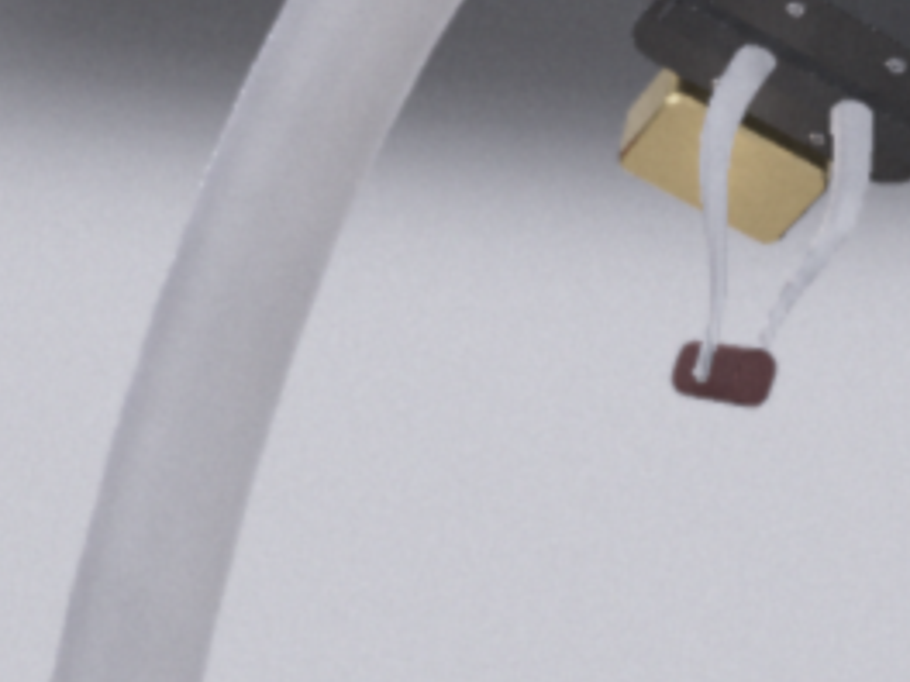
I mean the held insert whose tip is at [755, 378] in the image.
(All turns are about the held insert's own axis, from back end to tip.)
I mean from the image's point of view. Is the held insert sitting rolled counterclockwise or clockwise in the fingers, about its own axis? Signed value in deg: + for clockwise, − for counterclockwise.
-7.1

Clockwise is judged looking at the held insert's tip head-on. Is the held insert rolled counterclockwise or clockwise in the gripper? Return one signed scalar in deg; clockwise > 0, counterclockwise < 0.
-7.1

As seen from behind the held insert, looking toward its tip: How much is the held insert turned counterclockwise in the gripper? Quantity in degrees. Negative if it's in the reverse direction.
-7.1
